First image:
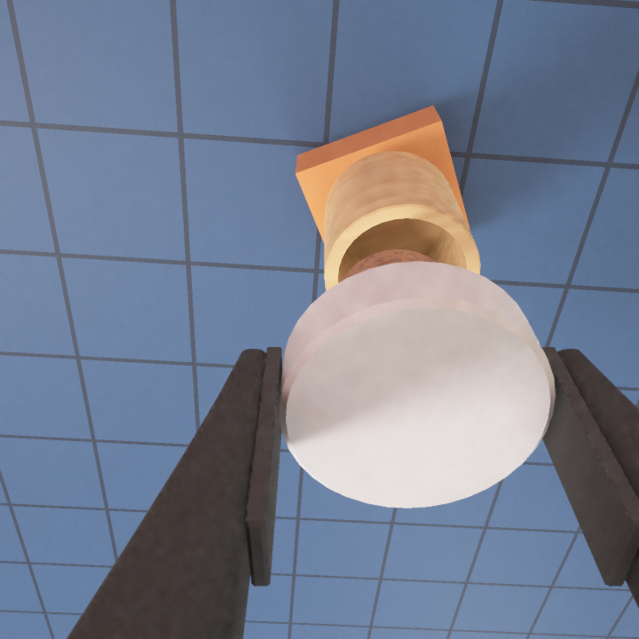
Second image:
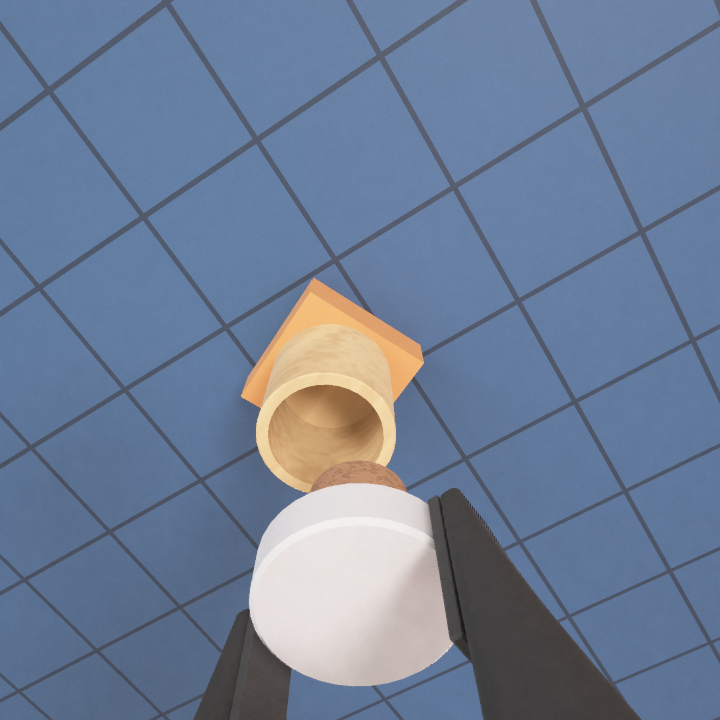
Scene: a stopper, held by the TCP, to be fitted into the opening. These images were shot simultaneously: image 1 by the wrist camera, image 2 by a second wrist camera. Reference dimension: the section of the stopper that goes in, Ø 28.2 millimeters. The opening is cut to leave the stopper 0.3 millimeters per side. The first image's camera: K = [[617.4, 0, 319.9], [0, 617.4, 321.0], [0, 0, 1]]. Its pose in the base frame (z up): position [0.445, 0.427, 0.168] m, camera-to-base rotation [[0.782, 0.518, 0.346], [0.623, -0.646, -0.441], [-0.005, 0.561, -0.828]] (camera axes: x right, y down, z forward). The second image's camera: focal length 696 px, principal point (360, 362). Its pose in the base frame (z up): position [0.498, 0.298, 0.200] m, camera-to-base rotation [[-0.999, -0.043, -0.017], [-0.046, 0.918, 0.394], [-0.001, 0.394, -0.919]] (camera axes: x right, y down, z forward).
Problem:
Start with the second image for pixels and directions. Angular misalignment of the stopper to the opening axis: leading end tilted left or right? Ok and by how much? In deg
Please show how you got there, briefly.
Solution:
Leading end at (358, 503)
30 mm back along its center line: (359, 602)
If it were straight, that would be at (357, 599)
The difference has a component of 1.5 px right
At about 5.52 px/mm, that's 1.5 / 5.52 = 0.3 mm
Its tail end leans asin(0.3 / 30) = 1° that way, so its leading end points left
Final answer: left, 1 deg
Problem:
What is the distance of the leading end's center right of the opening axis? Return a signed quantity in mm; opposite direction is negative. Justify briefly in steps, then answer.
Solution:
Leading end at (358, 503), opening at (325, 437)
Gap along the axis ≈ 23.0 mm
Pushed straight in, it lands at (358, 450)
Its miss has a component of 33.6 px right
Scale that way ≈ 4.0 px/mm
Offset = 33.6 / 4.0 = 8.4 mm
Final answer: 8.4
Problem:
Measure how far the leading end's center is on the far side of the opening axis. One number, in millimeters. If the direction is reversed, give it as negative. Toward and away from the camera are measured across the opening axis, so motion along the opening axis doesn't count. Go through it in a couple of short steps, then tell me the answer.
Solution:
The second image: leading end at (358, 503), opening at (325, 437)
The first image: leading end at (394, 303), opening at (402, 277)
Let g be the gap along the axis, d the offset away from the second image's camera, and s the offset to the right in the second image
s ≈ 8.4 mm
In the second image it looks 13.8 mm out along the axis: 0.49 g + 0.87 d - 0.04 s = 13.8
In the first image it looks 4.3 mm out along the axis: 0.51 g - 0.51 d - 0.69 s = 4.3
Solving: g = 23.1 mm, d = 3.3 mm
Final answer: 3.3
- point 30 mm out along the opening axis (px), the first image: (419, 359)
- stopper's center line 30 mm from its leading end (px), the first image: (414, 409)
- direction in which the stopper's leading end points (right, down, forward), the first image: [0.00, -0.54, 0.84]
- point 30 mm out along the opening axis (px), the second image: (319, 507)
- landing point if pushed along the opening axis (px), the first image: (384, 246)
